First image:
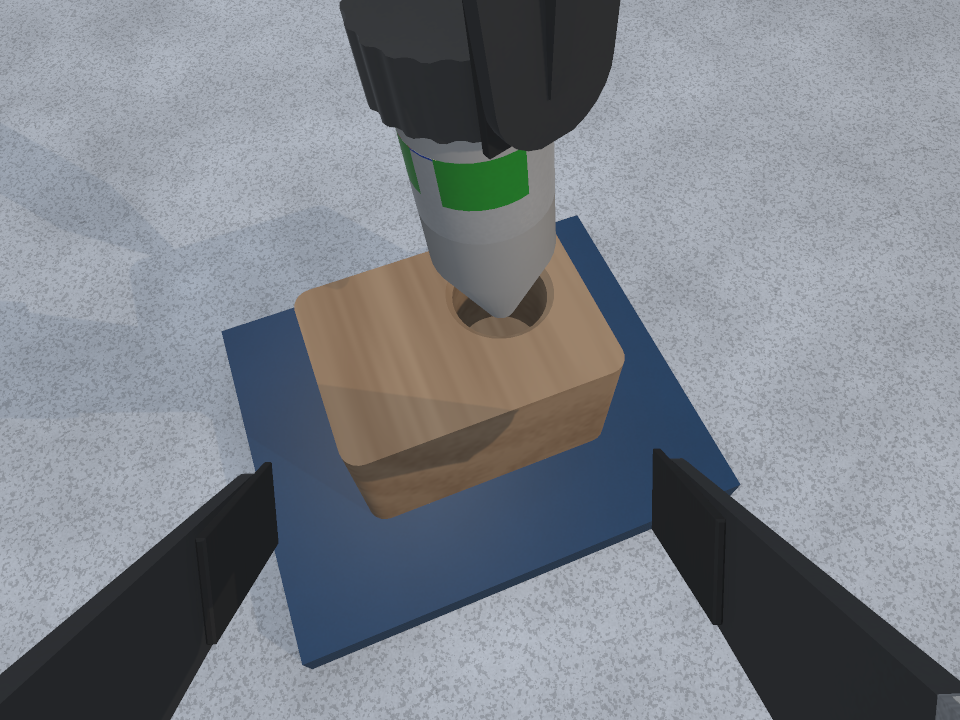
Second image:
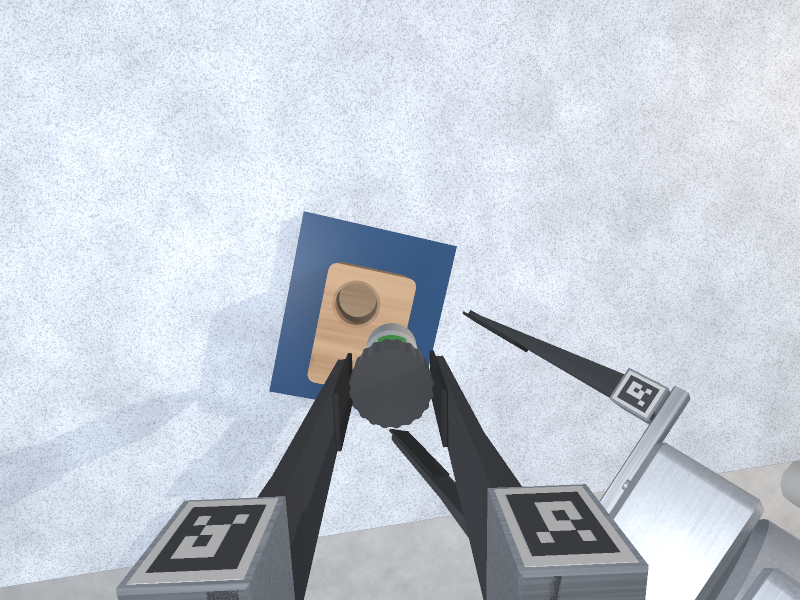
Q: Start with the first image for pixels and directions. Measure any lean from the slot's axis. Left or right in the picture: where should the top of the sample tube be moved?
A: Right
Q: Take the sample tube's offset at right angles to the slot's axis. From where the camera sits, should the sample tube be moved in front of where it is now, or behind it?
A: behind
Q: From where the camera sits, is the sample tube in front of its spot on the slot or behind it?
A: in front
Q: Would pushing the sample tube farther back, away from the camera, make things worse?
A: No
